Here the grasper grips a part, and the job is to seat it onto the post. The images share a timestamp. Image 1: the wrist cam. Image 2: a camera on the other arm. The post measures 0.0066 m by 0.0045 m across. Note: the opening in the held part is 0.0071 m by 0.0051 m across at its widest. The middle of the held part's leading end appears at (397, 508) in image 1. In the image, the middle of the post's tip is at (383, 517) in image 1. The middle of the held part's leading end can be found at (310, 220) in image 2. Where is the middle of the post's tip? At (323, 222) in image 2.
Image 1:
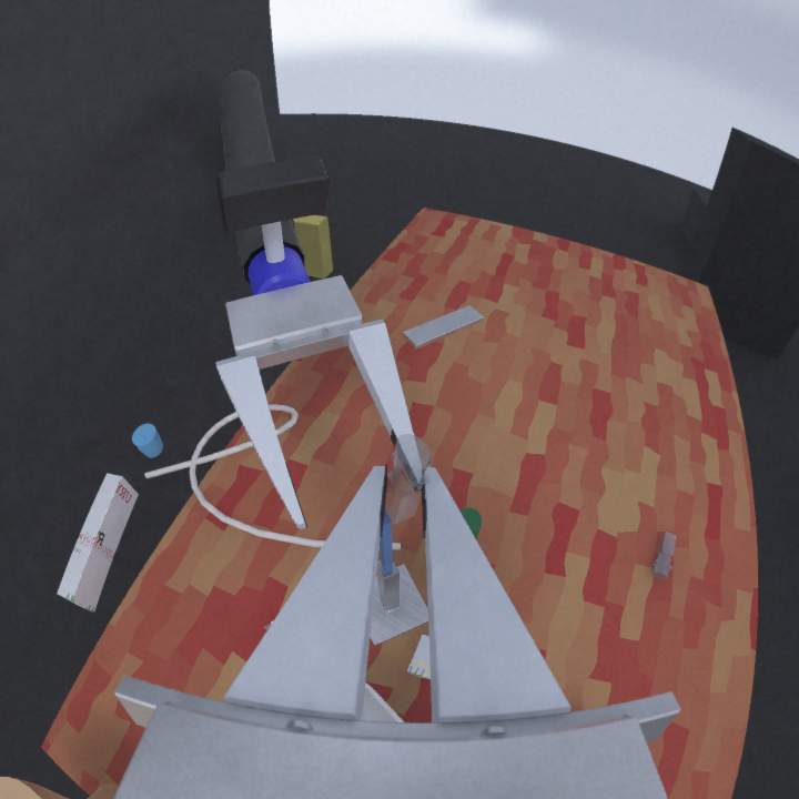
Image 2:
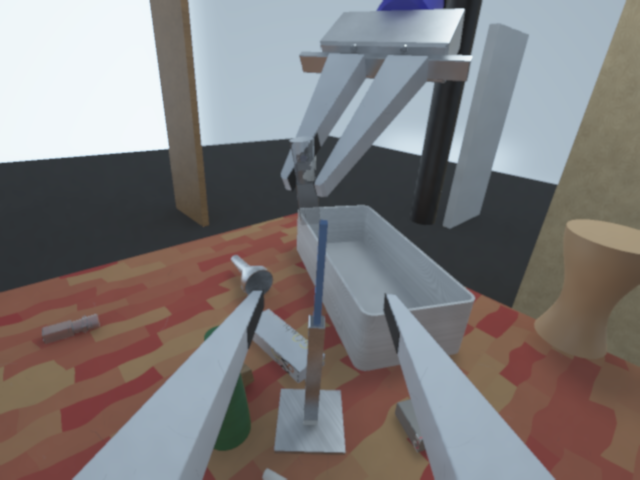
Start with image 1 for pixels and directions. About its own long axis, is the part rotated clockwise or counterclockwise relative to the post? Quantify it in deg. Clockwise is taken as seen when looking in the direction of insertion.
counterclockwise, 2 degrees
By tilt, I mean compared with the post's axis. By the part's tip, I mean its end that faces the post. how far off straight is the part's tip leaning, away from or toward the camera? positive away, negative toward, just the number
-3°
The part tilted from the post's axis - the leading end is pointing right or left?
left
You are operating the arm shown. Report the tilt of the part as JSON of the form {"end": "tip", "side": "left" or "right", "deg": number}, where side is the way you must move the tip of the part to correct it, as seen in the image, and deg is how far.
{"end": "tip", "side": "right", "deg": 8}
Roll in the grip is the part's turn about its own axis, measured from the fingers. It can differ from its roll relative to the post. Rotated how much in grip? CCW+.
+30°
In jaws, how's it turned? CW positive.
-30°
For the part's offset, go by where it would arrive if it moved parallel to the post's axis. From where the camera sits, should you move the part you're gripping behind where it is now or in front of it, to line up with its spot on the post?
In front
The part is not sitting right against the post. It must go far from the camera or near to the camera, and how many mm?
Near to the camera, by 3.5 mm.
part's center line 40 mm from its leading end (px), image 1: (412, 454)
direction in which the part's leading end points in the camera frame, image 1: [-0.14, 0.69, 0.71]
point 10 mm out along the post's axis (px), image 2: (324, 204)
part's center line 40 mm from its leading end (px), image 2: (302, 144)
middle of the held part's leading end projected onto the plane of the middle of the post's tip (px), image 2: (310, 221)
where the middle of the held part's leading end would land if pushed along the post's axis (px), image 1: (397, 509)
